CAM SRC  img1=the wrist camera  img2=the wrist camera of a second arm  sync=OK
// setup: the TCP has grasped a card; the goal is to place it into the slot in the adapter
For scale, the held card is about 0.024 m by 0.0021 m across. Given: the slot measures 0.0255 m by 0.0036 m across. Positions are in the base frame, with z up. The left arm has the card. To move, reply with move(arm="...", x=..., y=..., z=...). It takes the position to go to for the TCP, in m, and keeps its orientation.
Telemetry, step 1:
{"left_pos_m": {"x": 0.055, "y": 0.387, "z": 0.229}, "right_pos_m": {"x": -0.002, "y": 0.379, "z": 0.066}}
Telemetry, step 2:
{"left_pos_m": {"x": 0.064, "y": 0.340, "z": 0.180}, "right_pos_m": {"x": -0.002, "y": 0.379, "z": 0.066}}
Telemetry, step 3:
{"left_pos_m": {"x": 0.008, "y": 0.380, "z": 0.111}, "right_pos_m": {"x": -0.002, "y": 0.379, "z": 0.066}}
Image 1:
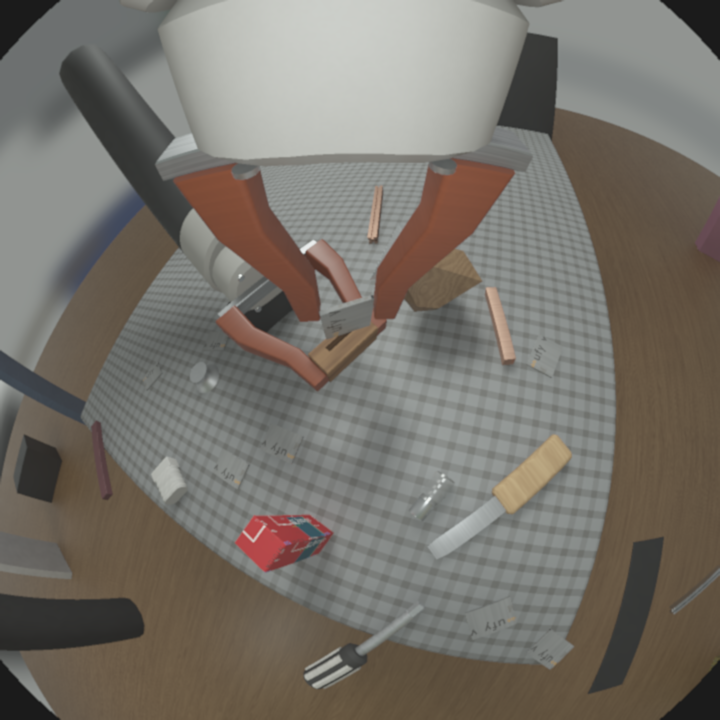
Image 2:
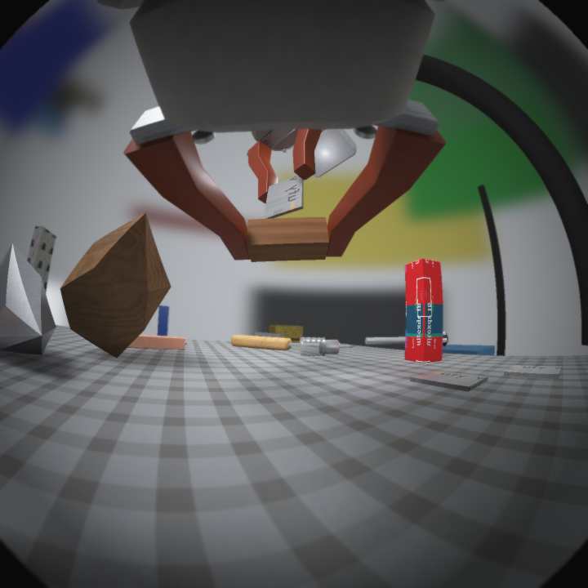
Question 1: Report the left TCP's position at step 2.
{"x": 0.064, "y": 0.340, "z": 0.180}
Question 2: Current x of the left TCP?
0.008 m
